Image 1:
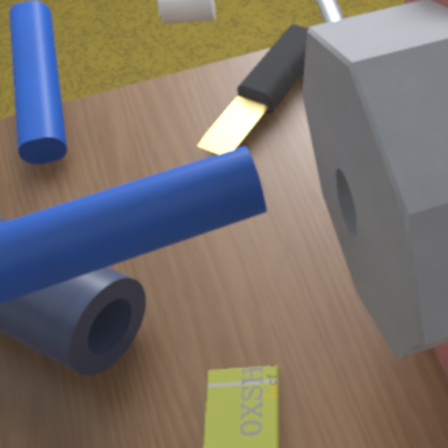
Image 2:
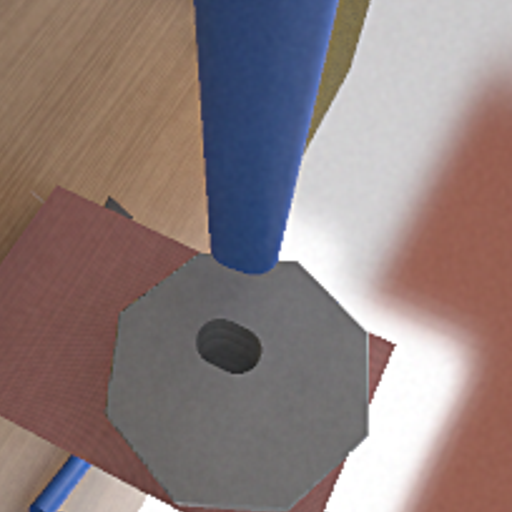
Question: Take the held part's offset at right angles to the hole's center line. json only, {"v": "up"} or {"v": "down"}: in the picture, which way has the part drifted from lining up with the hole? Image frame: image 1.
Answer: {"v": "up"}
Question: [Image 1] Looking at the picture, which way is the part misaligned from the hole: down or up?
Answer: Up
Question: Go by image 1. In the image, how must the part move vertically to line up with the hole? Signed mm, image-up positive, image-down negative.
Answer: -13 mm
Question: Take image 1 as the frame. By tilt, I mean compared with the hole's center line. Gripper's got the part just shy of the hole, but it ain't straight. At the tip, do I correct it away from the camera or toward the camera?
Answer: Toward
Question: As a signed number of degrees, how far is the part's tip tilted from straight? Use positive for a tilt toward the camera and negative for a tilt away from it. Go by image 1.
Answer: -3°
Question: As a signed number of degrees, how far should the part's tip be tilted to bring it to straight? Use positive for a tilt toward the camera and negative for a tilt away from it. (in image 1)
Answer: +3°
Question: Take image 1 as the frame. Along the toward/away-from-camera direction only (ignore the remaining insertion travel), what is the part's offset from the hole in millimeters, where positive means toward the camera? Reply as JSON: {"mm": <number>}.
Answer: {"mm": -21}
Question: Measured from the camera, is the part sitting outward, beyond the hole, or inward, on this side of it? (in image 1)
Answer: Outward
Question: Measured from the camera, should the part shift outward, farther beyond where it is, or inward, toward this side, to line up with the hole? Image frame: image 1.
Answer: Inward
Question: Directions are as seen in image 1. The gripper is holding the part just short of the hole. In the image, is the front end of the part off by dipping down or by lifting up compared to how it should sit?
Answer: up
